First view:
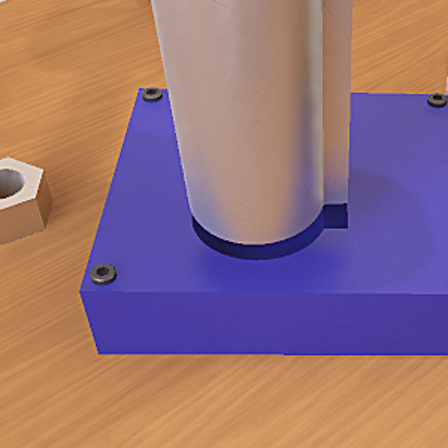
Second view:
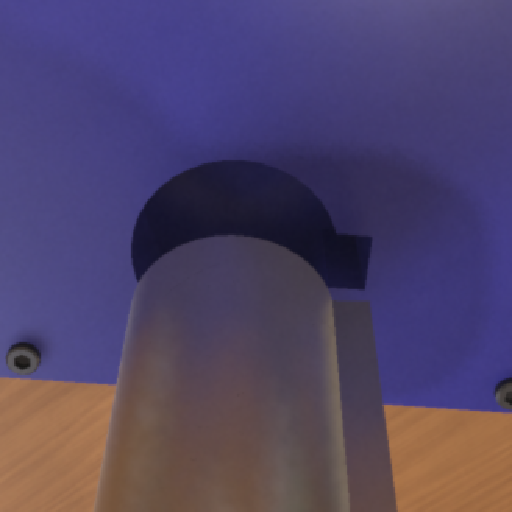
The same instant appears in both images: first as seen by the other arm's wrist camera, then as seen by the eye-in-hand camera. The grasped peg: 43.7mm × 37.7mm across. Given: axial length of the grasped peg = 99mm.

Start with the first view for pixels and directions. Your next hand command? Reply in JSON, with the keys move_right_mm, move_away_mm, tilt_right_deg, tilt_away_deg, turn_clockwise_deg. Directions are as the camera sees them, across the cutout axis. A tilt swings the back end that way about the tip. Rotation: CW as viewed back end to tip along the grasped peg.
{"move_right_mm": 0.4, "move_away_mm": 6.7, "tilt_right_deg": 1, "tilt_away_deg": 5, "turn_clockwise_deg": 4}
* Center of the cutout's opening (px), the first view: (259, 214)
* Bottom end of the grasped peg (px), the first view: (257, 198)
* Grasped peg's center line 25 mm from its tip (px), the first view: (250, 126)
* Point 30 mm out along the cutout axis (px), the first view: (254, 127)
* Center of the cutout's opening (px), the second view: (234, 253)
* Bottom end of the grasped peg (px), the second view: (232, 316)
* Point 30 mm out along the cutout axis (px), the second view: (232, 343)
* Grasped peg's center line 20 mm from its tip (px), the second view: (229, 390)
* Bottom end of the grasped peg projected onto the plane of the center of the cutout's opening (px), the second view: (233, 283)
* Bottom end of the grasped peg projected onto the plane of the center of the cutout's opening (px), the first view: (259, 229)
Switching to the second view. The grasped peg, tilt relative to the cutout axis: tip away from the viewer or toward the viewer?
Toward
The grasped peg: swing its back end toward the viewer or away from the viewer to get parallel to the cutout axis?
Toward
